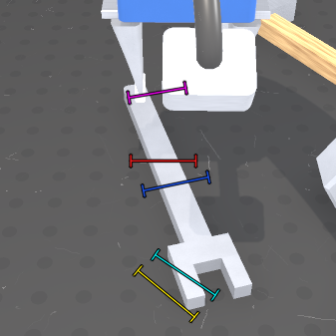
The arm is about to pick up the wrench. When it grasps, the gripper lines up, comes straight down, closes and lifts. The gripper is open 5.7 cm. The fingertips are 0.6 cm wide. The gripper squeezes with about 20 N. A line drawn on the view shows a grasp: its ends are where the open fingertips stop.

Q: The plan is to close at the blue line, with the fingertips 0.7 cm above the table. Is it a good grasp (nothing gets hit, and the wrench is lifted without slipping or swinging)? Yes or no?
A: Yes
